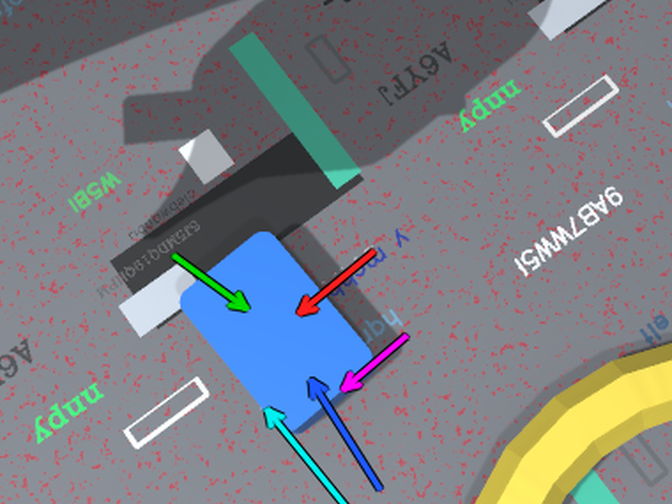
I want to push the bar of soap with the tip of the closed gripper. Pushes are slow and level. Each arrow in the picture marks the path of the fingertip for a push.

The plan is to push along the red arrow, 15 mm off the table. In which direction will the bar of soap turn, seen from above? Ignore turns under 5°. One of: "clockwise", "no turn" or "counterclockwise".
no turn
